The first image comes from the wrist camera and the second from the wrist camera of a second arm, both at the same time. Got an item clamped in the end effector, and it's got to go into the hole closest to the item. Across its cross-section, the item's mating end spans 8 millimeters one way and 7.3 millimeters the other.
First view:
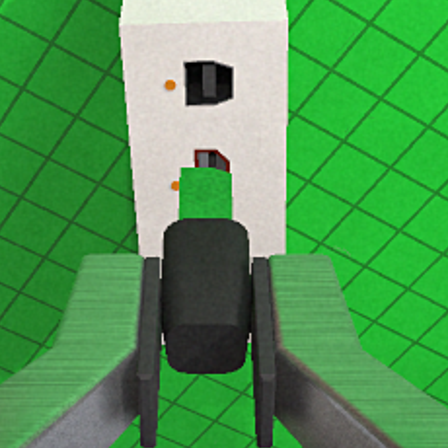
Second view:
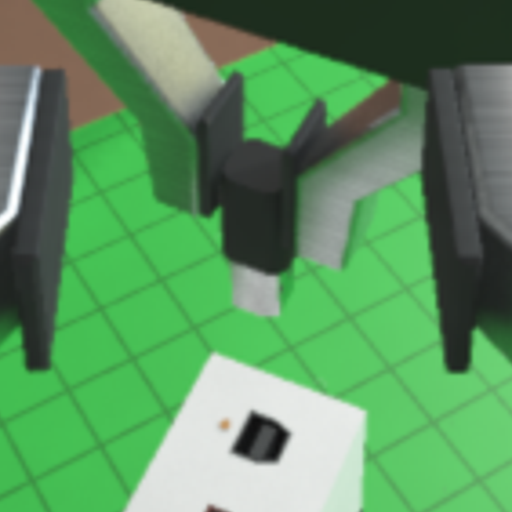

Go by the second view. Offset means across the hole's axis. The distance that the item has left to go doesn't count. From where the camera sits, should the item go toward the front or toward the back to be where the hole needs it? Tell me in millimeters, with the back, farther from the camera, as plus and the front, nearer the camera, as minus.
-2.6 mm
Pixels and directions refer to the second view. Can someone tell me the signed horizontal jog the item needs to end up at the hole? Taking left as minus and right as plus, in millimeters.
-0.6 mm
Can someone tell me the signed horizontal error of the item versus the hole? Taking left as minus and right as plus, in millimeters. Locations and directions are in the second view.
+0.6 mm
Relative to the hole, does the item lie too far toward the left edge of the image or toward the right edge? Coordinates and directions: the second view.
It lies too far toward the right edge.
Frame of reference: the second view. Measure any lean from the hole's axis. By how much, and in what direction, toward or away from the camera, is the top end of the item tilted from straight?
2.4° toward the camera
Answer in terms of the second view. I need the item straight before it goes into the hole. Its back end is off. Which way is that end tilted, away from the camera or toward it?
Toward the camera.
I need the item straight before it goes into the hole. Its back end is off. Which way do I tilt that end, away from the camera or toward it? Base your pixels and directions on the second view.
Away from the camera.
